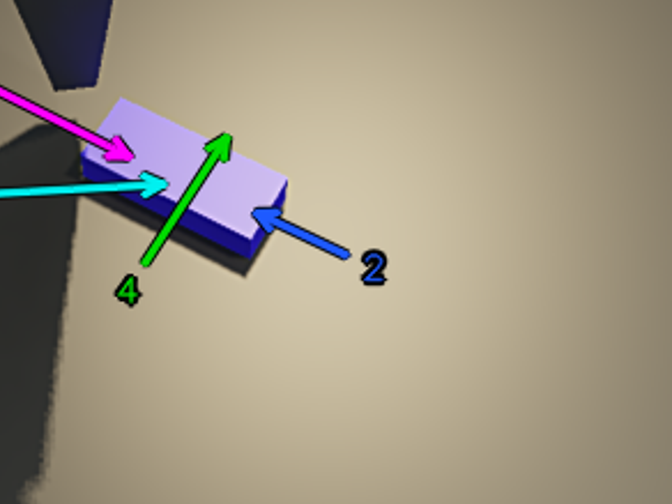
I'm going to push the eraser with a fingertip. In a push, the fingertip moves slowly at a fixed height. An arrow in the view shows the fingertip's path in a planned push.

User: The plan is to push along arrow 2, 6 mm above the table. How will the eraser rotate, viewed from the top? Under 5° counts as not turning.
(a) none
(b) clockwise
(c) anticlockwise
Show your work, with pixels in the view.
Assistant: The push goes from (345, 254) to (257, 212).
In the view, it goes mostly left.
The center of mass is at (184, 176).
The push's line passes through the center of mass.
Pushing left, through the center of mass, slides it with almost no turn.
Answer: a
